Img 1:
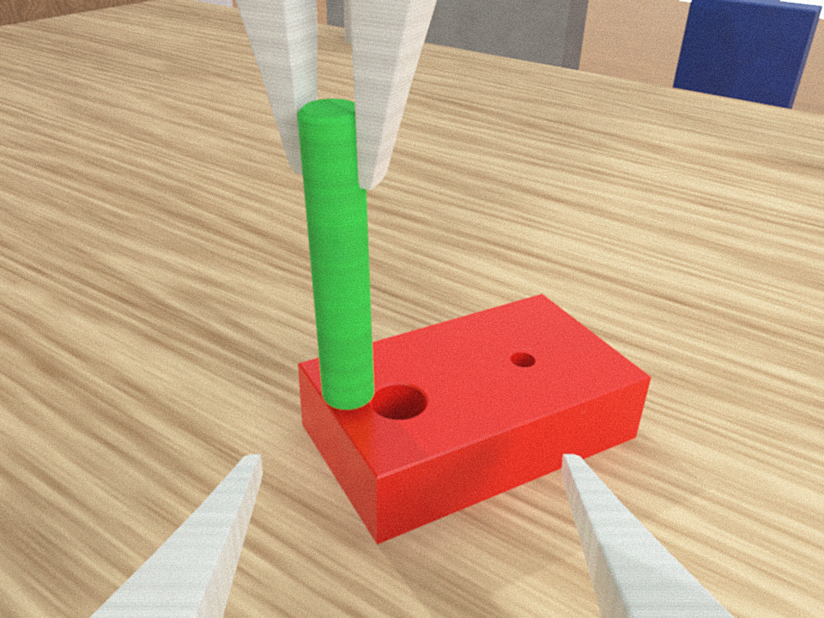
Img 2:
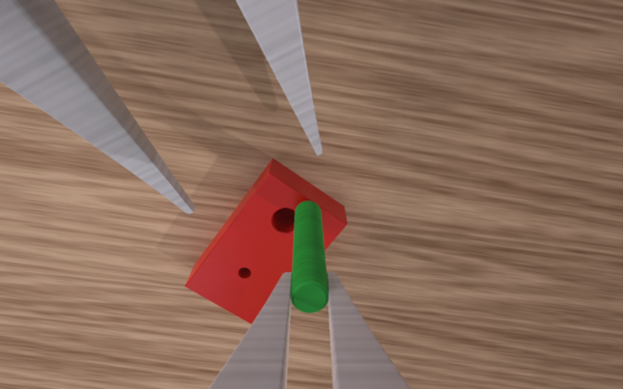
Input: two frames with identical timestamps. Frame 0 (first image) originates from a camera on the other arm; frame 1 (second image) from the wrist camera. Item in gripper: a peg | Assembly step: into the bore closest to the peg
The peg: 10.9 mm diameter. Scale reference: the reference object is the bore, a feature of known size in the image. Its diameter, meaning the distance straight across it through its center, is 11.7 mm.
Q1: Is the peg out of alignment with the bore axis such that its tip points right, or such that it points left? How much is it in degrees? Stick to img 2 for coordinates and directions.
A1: 1° left
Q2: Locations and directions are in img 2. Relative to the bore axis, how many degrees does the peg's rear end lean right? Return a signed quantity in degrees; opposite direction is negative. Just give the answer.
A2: +1
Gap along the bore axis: 1.4 mm
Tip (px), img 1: [348, 395]
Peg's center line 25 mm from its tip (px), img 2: [308, 239]
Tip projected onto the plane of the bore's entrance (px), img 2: [308, 210]
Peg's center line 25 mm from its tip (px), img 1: [342, 295]
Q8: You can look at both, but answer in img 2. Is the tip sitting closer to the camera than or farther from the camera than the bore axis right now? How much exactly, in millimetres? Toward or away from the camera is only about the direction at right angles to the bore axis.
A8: 5.4 mm closer
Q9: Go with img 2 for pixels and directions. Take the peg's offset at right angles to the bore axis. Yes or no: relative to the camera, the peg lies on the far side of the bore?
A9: No
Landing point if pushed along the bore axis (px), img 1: [348, 400]
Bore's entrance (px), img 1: [398, 400]
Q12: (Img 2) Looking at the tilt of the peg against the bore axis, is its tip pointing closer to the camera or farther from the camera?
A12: Farther
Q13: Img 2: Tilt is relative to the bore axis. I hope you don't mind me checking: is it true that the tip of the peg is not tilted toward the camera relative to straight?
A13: Yes
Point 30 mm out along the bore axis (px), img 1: [401, 277]
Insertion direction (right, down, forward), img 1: [-0.03, 0.84, 0.54]
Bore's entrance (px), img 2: [285, 220]
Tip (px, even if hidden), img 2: [308, 212]
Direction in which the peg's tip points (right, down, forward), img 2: [-0.01, -0.35, 0.94]
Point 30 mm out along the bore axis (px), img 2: [281, 258]
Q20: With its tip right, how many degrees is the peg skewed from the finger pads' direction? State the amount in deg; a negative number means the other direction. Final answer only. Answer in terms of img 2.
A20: -1
